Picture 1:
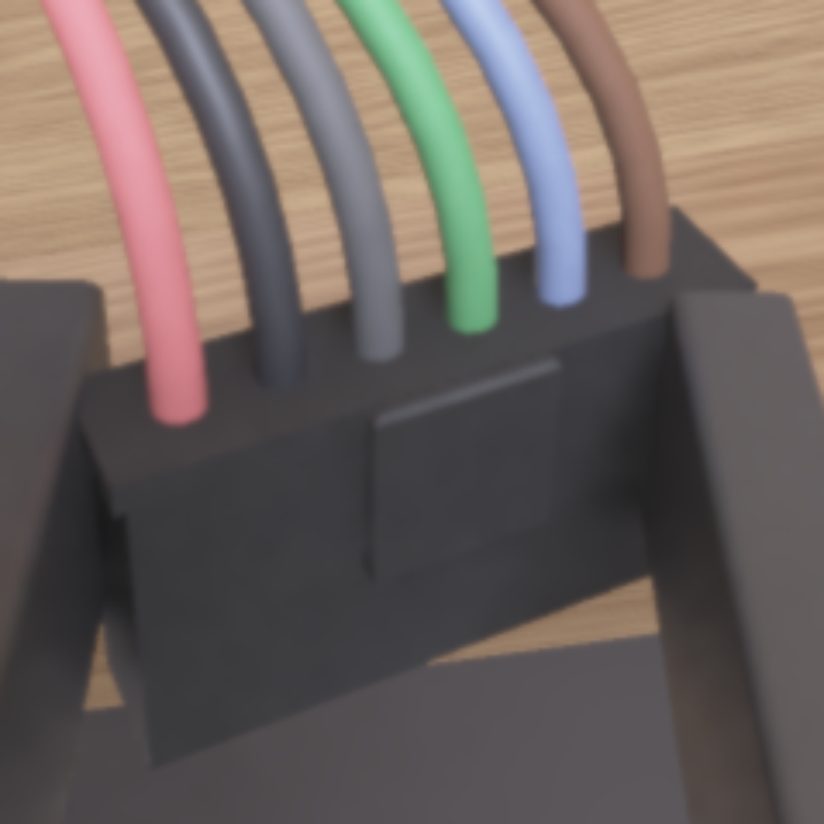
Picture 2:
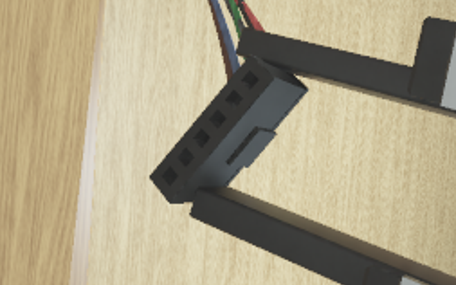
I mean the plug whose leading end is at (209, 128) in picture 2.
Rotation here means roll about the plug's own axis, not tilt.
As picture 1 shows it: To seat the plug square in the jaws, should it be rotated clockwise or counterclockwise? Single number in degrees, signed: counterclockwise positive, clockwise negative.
-26
